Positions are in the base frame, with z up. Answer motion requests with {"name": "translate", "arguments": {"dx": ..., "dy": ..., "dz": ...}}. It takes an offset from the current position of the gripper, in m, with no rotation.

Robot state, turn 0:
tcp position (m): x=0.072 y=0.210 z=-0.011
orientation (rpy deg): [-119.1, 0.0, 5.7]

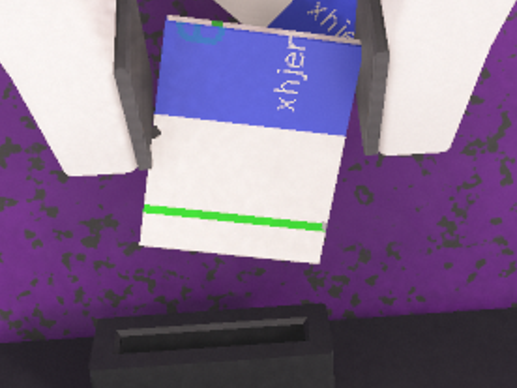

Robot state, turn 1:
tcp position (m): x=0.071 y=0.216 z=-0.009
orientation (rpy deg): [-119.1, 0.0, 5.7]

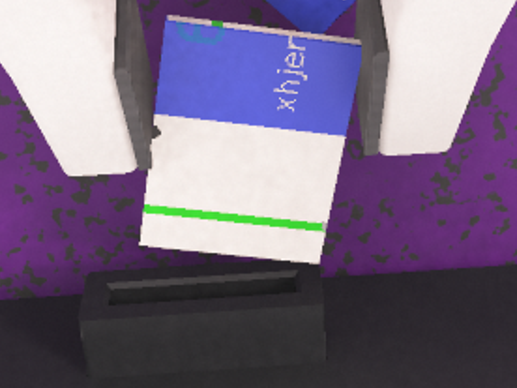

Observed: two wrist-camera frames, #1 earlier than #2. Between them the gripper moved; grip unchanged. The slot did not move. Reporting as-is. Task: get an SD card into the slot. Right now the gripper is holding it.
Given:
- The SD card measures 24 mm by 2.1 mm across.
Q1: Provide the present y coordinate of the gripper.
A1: 0.216 m
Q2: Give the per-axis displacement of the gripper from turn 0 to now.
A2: x=-0.001 y=0.006 z=0.002
